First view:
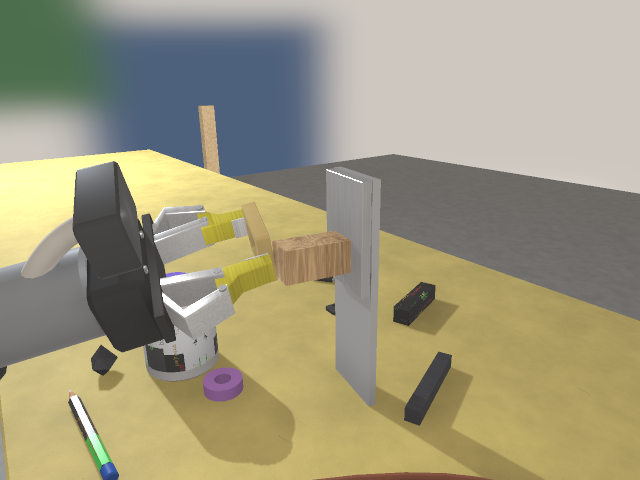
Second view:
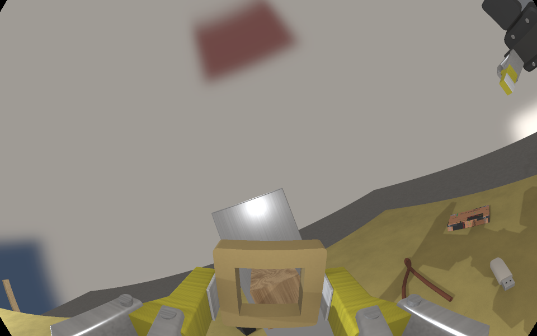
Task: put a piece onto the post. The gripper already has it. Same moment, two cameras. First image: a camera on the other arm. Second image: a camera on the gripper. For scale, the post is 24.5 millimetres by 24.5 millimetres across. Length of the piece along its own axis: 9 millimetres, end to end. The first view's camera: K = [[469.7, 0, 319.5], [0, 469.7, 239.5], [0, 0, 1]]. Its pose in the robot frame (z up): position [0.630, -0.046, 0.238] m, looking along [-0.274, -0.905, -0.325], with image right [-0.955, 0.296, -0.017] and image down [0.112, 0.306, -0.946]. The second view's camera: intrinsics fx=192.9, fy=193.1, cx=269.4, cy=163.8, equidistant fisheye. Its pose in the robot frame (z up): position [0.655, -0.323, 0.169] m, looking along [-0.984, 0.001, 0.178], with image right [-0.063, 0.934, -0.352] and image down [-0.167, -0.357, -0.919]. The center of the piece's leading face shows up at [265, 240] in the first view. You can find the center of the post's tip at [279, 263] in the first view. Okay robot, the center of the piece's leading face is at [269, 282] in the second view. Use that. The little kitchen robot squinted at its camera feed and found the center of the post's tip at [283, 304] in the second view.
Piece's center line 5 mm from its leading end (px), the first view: [258, 242]
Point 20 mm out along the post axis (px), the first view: [250, 268]
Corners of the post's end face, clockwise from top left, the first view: [272, 241], [284, 251], [286, 286], [273, 273]
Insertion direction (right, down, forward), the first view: [0.90, -0.15, 0.40]
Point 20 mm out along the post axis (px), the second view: [290, 326]
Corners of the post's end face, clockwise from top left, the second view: [249, 292], [299, 274], [314, 312], [268, 329]
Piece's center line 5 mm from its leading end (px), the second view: [269, 289]
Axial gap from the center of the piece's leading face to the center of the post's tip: 8.1 mm
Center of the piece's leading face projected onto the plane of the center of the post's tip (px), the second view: [268, 276]
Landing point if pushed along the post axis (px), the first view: [277, 238]

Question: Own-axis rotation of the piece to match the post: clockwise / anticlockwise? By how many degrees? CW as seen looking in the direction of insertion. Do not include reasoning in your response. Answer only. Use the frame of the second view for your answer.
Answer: Anticlockwise, 20°

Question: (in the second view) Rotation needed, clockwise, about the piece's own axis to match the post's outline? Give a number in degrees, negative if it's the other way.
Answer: -20

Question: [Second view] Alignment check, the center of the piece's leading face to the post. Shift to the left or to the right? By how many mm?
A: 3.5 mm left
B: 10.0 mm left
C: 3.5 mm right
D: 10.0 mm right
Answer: C

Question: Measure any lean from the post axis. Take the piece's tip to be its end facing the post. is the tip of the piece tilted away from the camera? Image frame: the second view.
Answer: no

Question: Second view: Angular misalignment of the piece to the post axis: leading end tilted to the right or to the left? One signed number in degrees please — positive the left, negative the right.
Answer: -6

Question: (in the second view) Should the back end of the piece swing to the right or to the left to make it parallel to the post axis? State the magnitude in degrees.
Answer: Right, 6°

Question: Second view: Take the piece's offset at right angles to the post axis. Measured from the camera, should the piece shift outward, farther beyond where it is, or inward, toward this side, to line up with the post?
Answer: Outward

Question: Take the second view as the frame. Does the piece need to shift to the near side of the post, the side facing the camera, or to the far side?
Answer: far

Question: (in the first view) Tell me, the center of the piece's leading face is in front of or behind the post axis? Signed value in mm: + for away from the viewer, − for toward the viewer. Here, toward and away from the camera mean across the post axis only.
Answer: -5.3

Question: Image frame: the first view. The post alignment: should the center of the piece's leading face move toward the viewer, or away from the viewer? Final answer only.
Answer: Away
